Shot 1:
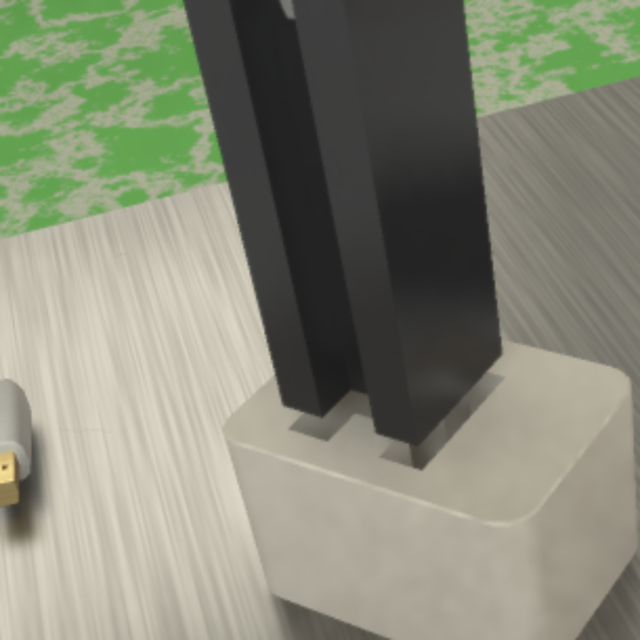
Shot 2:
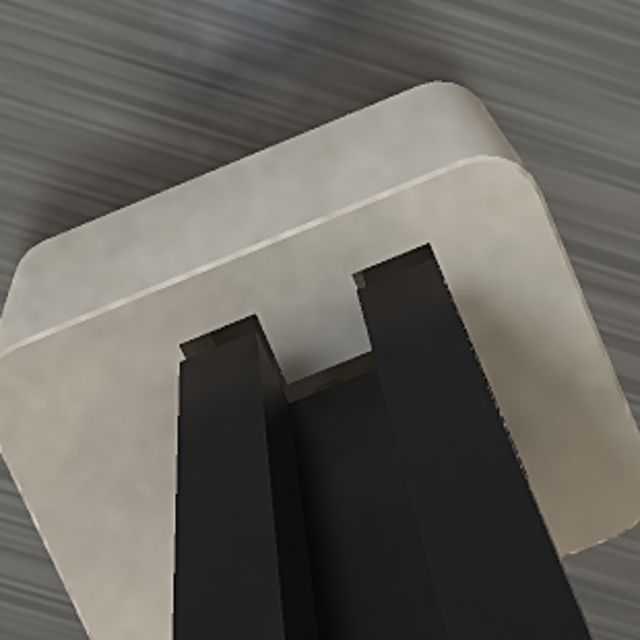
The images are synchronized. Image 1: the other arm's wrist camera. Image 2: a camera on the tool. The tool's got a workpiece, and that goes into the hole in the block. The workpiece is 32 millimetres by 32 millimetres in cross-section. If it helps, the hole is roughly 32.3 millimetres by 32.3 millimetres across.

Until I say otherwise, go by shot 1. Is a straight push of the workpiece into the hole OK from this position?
Yes. It's lined up and straight, so slide it straight in.
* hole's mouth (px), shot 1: (397, 402)
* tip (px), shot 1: (393, 380)
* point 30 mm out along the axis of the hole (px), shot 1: (374, 276)
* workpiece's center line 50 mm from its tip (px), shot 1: (353, 151)
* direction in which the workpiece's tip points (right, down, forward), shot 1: [0.11, 0.75, 0.66]
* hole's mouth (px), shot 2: (354, 411)
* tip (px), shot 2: (358, 429)
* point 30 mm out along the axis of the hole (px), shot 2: (377, 515)
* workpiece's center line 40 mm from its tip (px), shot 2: (392, 585)
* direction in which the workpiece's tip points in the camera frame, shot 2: [-0.01, -0.20, 0.98]
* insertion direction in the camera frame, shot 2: [0.00, -0.20, 0.98]
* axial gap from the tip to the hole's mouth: 5.8 mm
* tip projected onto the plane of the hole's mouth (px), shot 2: (354, 411)
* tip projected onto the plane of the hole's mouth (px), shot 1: (397, 402)
